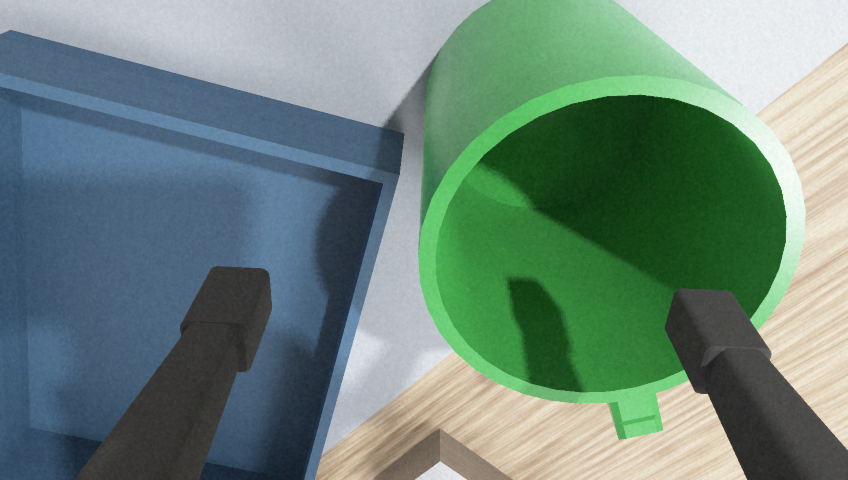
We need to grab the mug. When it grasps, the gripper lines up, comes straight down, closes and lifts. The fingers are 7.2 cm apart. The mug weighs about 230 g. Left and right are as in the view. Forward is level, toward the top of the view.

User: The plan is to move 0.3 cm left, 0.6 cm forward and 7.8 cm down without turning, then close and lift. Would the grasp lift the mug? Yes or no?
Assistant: Yes
